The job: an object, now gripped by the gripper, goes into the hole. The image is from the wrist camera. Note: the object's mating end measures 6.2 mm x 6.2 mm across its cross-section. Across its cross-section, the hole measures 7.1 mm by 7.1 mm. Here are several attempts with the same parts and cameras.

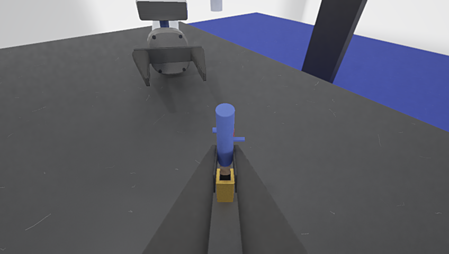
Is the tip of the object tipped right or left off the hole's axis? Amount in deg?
0 degrees
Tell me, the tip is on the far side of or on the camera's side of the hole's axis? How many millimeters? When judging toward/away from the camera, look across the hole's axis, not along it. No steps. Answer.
0.0 mm
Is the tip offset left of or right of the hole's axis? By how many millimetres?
0.0 mm
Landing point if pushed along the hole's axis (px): (225,175)
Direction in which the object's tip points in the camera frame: [0.00, 0.75, 0.67]

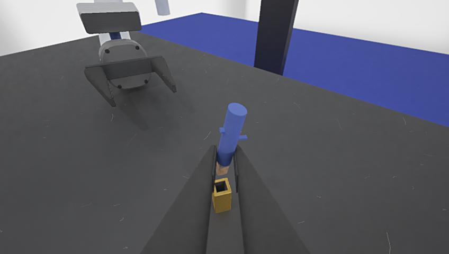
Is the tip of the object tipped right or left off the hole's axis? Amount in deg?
Left, 11 degrees
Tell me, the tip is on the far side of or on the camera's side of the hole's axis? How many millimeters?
Far side, 3.6 mm
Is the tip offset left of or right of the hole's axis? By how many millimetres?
Left, 0.6 mm
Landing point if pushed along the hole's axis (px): (220,181)
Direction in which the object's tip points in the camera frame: [-0.19, 0.76, 0.63]

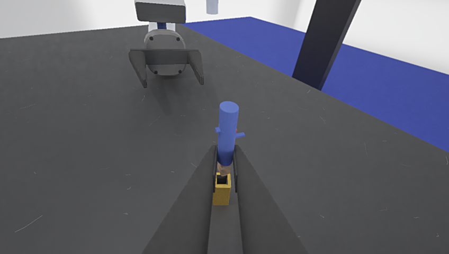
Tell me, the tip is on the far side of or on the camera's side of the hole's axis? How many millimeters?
Camera's side, 1.3 mm
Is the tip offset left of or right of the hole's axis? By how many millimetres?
Right, 0.6 mm
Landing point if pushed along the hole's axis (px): (222,181)
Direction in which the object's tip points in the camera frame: [-0.06, 0.79, 0.62]

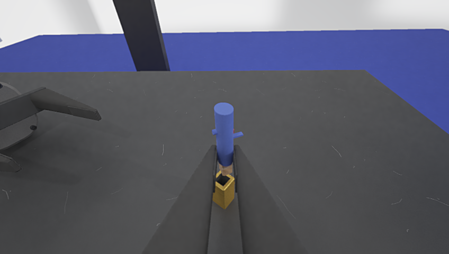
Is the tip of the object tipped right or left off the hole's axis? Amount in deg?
0 degrees
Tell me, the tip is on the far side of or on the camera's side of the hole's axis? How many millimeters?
Far side, 2.5 mm
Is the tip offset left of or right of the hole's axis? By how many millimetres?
Right, 2.3 mm
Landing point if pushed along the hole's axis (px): (225,175)
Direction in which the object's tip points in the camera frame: [0.02, 0.76, 0.65]

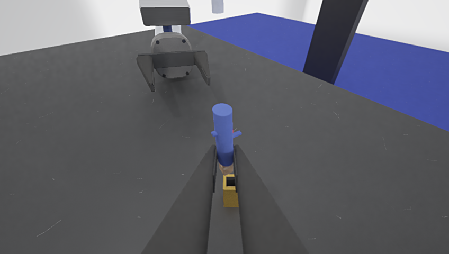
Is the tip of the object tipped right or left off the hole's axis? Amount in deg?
Right, 2 degrees
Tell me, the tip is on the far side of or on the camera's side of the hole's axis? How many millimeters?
Far side, 1.6 mm
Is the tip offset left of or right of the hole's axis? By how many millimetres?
Left, 3.5 mm
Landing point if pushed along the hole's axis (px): (226,179)
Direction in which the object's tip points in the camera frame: [0.04, 0.75, 0.66]

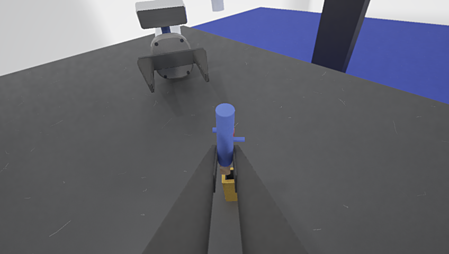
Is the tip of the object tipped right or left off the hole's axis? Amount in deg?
Left, 6 degrees
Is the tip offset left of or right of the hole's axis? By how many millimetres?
Left, 3.4 mm
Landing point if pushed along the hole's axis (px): (225,175)
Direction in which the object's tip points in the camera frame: [0.00, 0.75, 0.67]

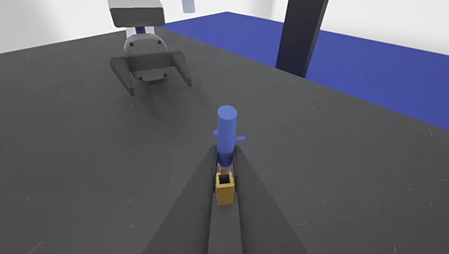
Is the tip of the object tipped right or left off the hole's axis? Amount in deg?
Left, 2 degrees
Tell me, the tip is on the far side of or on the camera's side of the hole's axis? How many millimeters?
0.0 mm
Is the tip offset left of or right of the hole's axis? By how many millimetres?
0.0 mm
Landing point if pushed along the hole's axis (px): (224,178)
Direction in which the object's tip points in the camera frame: [-0.03, 0.71, 0.70]

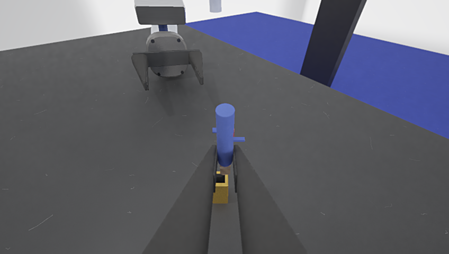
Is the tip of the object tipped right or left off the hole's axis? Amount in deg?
0 degrees
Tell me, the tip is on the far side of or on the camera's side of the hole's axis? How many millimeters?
Camera's side, 2.0 mm
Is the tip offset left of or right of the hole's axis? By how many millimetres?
Right, 3.6 mm
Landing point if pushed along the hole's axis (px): (225,180)
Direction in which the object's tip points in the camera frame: [0.00, 0.74, 0.67]
